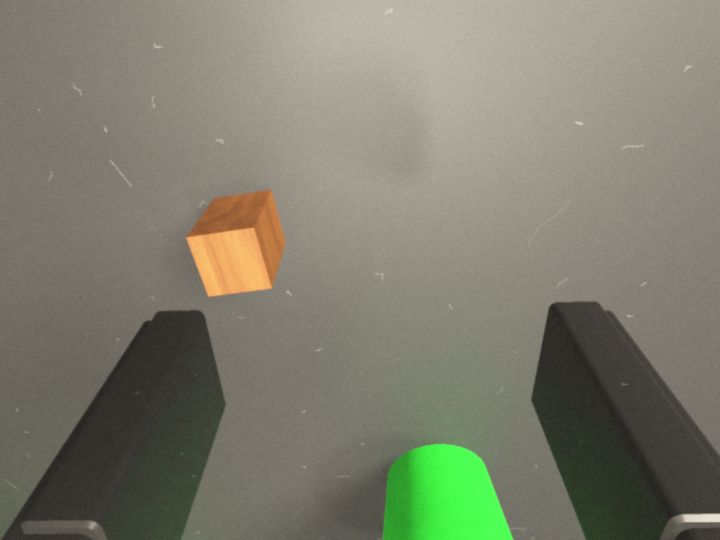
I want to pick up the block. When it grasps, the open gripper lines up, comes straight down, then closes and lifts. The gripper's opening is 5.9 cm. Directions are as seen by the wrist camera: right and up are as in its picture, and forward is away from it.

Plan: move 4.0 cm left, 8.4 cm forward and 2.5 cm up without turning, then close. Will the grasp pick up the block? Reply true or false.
true

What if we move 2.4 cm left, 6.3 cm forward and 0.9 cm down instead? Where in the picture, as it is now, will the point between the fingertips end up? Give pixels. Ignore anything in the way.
(292, 350)

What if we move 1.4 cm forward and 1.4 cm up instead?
(373, 278)
